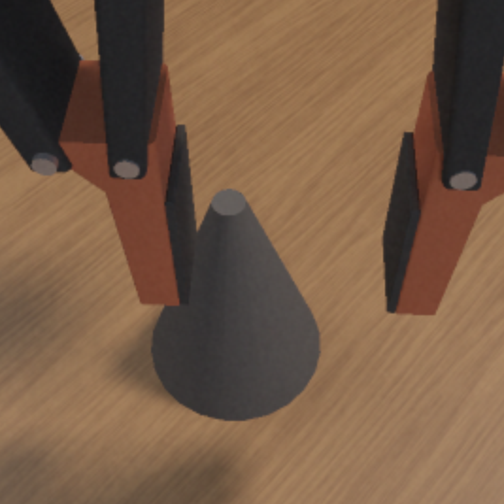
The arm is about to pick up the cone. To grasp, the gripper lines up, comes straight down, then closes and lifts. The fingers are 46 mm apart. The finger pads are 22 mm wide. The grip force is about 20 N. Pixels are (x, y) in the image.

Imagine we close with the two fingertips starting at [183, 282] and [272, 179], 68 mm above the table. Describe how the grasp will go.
It's held firmly, and lifts cleanly.
